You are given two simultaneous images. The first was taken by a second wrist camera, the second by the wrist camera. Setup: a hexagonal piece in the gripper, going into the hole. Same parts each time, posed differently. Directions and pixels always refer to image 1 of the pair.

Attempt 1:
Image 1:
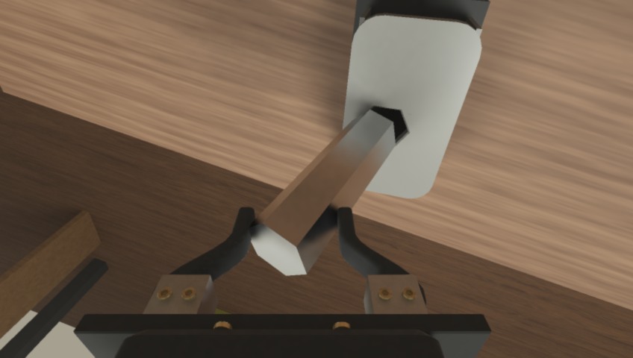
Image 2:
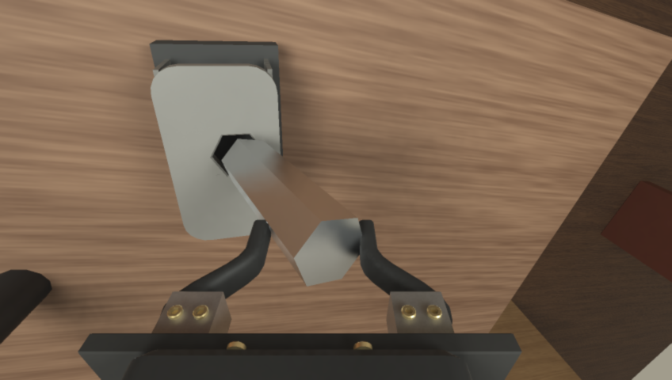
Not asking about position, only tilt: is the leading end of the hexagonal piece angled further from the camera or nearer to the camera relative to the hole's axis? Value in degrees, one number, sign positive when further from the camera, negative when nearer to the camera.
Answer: -4
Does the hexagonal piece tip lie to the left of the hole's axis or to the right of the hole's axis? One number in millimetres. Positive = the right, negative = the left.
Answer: -5.9
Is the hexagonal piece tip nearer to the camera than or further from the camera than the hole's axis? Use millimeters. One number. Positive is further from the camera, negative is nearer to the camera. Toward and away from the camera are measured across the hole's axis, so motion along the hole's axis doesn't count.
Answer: -0.3
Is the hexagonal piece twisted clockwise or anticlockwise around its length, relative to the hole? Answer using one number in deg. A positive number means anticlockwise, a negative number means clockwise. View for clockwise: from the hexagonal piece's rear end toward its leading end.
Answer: -13
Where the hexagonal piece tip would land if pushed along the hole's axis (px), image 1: (374, 126)

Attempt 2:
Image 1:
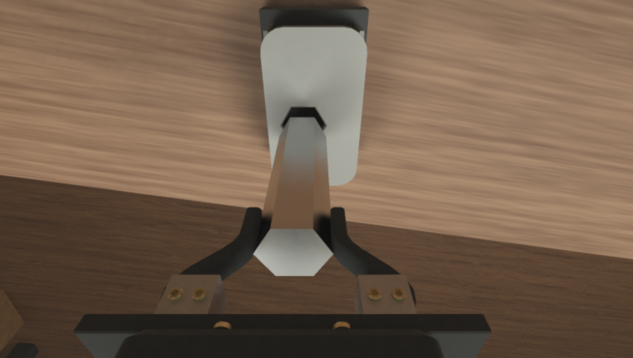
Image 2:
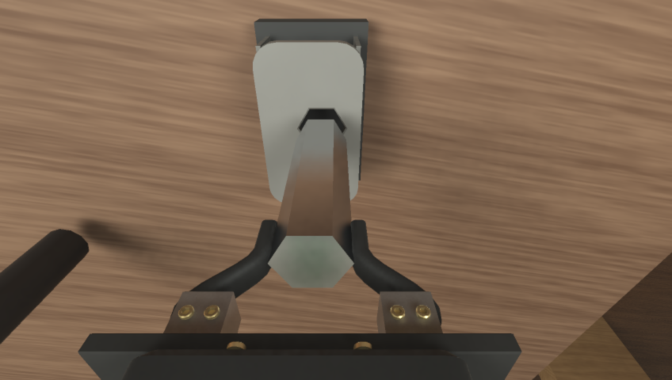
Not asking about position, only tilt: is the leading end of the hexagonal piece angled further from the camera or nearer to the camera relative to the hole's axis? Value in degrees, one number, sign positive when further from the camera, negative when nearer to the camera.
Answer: 0
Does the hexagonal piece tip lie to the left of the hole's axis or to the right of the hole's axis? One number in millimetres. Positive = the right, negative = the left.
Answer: 0.0
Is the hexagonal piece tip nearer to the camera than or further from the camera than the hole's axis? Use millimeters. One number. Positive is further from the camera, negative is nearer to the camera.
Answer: 0.0
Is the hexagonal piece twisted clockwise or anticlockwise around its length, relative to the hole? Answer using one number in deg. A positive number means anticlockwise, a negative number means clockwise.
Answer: 0
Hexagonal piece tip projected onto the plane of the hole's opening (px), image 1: (303, 125)
